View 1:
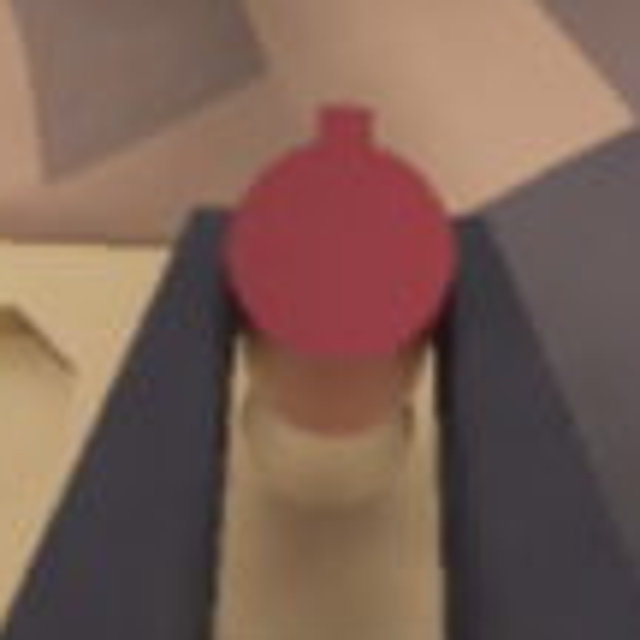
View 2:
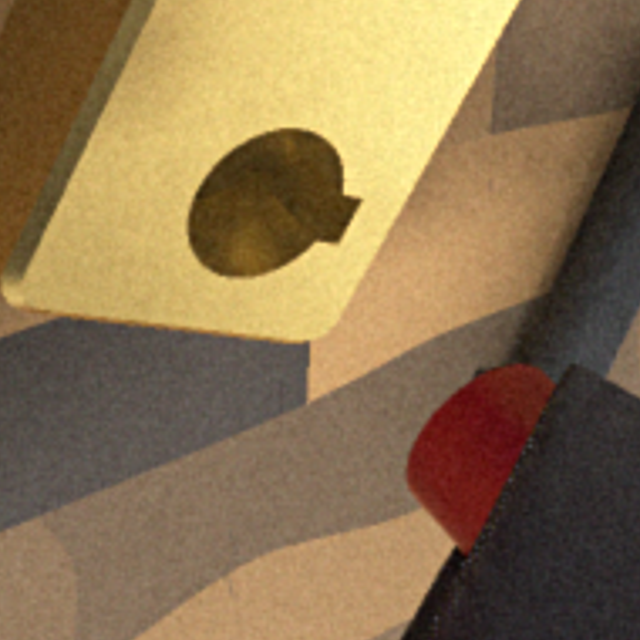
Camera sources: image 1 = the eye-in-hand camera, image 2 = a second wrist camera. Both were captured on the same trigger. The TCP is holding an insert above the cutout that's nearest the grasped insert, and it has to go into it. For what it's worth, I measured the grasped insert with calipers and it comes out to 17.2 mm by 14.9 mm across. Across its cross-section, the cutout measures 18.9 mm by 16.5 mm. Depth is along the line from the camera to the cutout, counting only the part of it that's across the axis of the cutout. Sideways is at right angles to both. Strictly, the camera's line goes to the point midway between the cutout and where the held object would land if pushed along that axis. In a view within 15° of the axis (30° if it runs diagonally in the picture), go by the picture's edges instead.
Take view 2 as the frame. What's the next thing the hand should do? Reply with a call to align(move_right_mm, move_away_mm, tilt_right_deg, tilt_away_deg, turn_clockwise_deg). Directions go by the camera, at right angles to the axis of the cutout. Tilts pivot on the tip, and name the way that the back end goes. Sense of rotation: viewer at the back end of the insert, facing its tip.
align(0.2, 0.4, 0, 0, 0)
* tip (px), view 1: (334, 343)
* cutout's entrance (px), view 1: (327, 418)
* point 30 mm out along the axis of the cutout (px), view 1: (333, 351)
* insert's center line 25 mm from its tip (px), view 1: (340, 264)
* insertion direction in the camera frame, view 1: [-0.04, 0.32, 0.95]
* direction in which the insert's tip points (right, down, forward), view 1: [-0.04, 0.32, 0.95]
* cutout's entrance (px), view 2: (268, 205)
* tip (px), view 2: (481, 436)
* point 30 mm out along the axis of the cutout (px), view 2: (450, 400)
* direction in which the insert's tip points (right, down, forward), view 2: [-0.62, -0.61, 0.48]
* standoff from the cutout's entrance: 35.0 mm
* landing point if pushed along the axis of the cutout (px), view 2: (264, 204)
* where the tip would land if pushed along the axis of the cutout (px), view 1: (327, 423)
